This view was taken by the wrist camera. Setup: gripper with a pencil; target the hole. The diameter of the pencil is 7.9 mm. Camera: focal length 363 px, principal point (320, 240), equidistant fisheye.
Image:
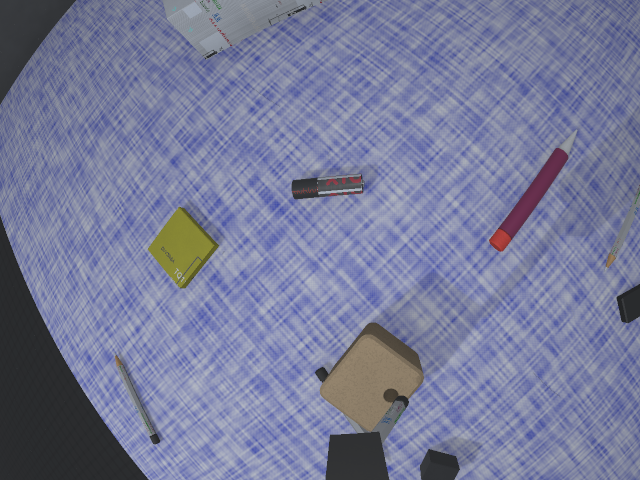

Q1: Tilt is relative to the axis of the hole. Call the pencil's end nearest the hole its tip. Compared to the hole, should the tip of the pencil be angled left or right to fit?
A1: Left.
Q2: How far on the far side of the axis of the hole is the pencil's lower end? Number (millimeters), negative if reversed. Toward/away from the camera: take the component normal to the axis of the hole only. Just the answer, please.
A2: -0.9
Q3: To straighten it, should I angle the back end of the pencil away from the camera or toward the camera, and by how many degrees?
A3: Away from the camera, 2 degrees
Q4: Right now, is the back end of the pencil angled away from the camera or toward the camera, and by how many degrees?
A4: Toward the camera, 2 degrees
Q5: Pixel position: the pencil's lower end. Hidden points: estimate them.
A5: (402, 401)
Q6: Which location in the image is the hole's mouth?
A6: (391, 395)
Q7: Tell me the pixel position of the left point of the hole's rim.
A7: (383, 395)
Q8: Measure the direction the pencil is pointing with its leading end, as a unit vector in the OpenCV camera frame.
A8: [0.42, 0.09, 0.90]
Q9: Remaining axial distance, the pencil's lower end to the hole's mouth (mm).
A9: 12.5 mm
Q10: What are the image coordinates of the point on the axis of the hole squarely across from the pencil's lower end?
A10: (390, 403)
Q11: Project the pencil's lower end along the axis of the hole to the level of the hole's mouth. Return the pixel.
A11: (401, 393)
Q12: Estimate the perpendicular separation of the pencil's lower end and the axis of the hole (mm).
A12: 6.5 mm
